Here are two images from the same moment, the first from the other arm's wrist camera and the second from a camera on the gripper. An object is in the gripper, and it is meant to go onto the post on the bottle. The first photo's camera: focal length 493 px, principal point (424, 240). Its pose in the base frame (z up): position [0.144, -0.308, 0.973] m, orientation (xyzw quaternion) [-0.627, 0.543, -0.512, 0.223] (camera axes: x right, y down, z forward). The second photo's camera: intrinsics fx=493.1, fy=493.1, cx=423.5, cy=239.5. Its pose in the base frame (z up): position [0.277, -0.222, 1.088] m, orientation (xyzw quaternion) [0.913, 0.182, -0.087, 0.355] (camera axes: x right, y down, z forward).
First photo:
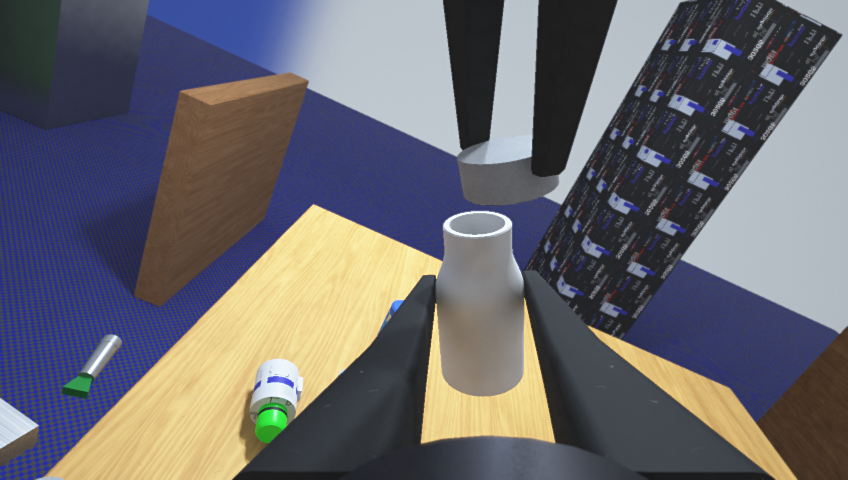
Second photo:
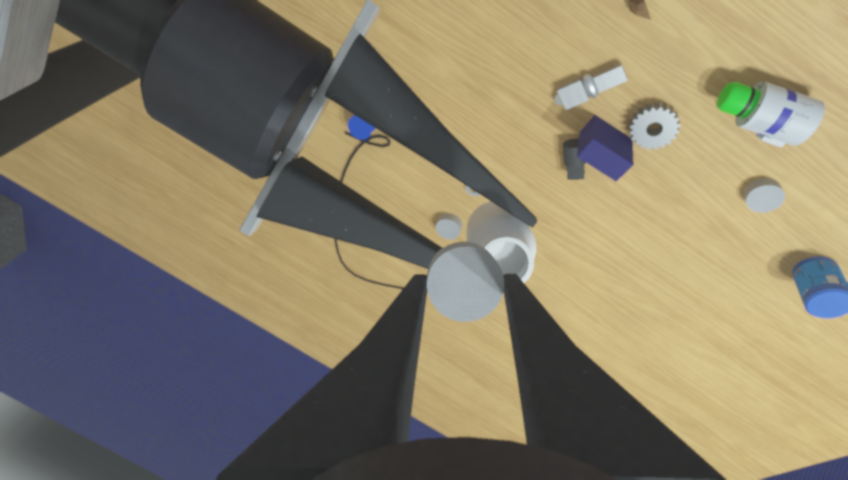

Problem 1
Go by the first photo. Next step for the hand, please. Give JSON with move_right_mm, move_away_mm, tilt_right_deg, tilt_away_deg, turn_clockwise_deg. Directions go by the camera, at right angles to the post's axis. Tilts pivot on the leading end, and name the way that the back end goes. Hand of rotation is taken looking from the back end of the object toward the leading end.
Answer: {"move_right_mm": -11.9, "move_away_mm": 15.6, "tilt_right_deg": 7, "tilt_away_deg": 0, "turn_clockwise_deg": 0}
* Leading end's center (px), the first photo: (510, 187)
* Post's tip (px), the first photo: (477, 223)
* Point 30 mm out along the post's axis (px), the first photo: (474, 144)
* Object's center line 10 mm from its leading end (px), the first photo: (506, 158)
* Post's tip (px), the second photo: (505, 263)
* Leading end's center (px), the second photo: (463, 277)
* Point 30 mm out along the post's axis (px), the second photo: (511, 285)
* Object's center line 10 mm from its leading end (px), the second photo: (465, 282)
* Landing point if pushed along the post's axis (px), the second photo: (463, 264)
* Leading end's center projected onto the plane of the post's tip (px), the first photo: (510, 239)
